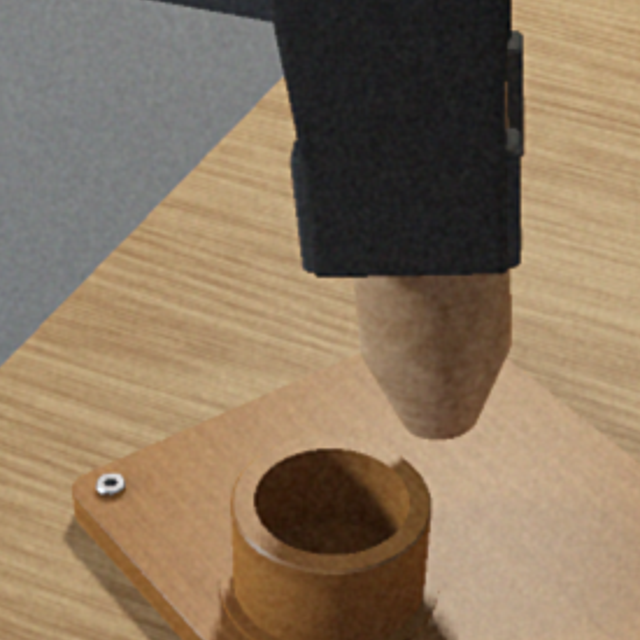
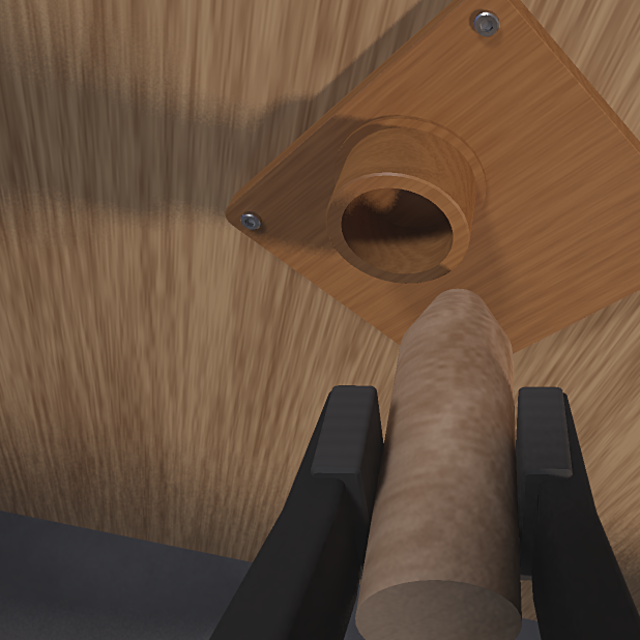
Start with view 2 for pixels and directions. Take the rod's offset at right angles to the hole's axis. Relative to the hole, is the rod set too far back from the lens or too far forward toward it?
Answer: Too far back from the lens, 11.4 mm.
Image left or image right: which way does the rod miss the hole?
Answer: Image right
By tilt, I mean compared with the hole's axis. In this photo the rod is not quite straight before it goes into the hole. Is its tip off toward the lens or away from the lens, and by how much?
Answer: Away from the lens, 7°
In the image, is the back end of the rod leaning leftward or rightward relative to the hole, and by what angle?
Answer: Rightward, 2°
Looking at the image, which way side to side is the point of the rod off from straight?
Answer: Left
